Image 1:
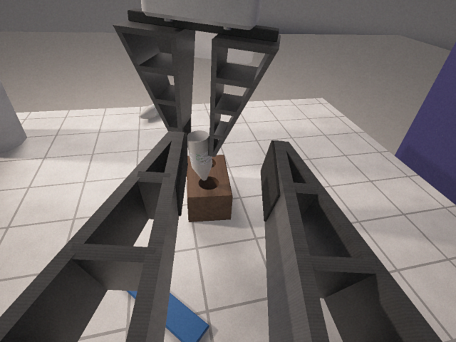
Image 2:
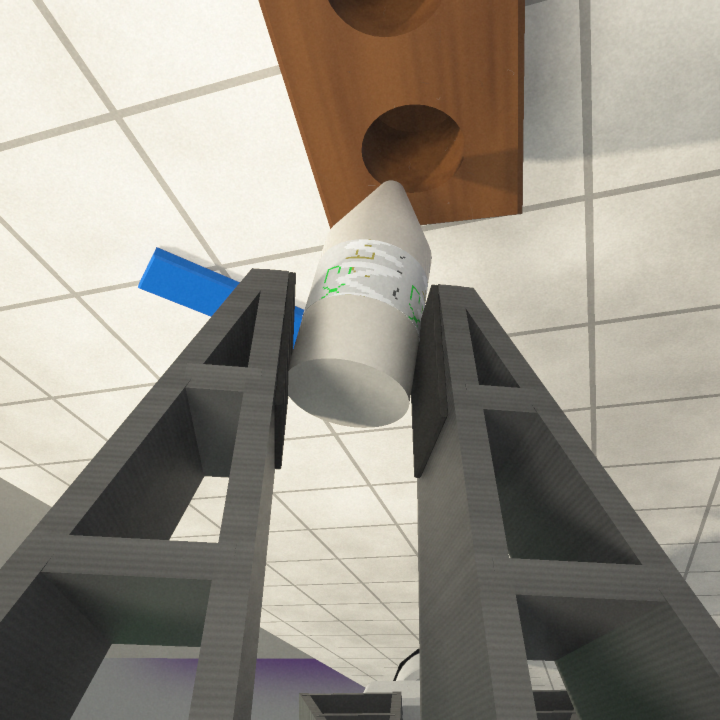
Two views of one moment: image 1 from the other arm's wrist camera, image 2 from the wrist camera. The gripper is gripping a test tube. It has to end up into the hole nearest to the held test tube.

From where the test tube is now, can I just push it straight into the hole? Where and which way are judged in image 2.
Not yet. Swing the test tube's back end 7° right, pivoting on its tip. Move the test tube 4 mm right and 3 mm to the near side. Then push it straight in.
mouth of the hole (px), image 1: (208, 182)
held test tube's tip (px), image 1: (204, 178)
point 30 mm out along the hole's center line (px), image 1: (208, 155)
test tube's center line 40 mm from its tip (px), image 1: (198, 139)
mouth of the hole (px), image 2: (413, 151)
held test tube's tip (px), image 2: (392, 190)
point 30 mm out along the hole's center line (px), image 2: (411, 273)
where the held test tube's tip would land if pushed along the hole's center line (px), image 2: (393, 165)
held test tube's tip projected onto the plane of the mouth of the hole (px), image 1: (204, 184)
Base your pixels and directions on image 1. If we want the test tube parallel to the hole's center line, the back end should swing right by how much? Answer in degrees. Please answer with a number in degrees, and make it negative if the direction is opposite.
+7
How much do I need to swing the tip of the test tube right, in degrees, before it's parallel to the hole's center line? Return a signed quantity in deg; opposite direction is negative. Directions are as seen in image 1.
-7
